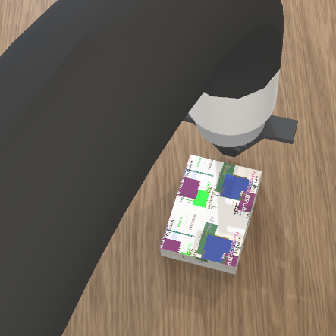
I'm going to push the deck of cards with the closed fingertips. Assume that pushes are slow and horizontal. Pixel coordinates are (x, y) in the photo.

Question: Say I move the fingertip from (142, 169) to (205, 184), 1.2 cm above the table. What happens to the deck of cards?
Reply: It slides, and turns clockwise by about 20° (seen from above).
